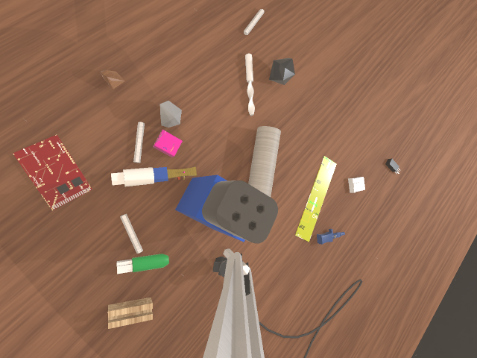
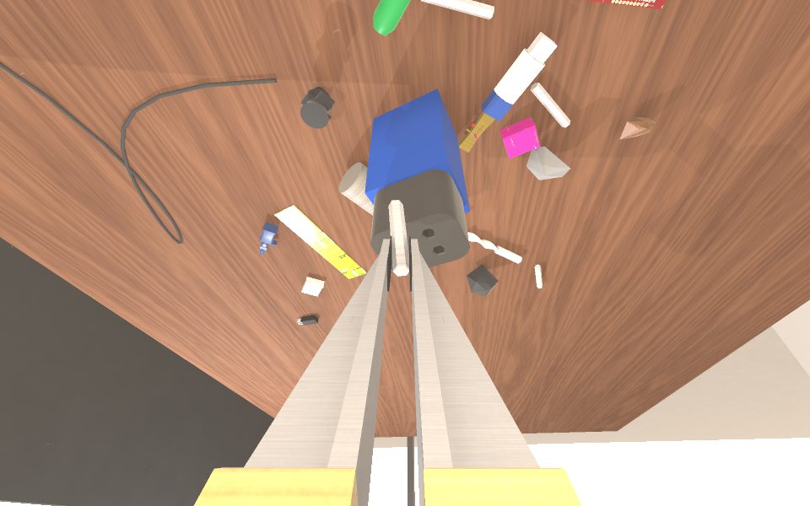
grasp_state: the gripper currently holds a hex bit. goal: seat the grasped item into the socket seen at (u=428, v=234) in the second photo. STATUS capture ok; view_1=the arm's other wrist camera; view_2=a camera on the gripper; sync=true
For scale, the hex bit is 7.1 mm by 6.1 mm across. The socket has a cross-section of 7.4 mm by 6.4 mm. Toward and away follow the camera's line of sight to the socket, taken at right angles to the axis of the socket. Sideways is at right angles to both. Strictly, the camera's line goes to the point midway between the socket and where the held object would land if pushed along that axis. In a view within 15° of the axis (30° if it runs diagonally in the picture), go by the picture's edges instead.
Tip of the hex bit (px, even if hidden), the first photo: (227,252)
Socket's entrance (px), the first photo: (236,216)
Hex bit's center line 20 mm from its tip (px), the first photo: (234,259)
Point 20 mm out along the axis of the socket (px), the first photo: (247,219)
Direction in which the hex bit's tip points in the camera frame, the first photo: [-0.27, 0.02, 0.96]
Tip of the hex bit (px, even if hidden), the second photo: (395,204)
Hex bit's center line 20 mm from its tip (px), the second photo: (398,230)
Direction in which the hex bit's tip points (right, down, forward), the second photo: [-0.07, -0.68, 0.73]
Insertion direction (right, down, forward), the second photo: [0.00, -0.77, 0.64]
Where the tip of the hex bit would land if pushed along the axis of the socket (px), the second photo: (395,202)
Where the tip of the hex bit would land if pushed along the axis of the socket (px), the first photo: (226,252)
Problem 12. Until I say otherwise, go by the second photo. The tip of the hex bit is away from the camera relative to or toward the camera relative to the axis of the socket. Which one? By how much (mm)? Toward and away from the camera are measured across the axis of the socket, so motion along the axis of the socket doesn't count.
23.0 mm toward
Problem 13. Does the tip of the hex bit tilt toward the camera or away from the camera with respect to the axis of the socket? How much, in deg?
7° away
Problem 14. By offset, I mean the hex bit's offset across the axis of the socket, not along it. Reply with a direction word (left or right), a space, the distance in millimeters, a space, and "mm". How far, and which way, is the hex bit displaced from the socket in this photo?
left 16.5 mm
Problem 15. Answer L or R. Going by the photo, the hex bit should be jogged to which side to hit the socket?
R
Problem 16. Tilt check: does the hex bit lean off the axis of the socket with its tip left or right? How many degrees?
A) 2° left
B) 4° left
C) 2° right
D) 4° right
B
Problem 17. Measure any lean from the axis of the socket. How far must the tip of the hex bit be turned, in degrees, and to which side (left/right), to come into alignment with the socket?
4 degrees, right
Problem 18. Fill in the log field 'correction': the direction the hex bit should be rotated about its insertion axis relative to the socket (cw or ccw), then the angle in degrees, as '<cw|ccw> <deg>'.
ccw 23
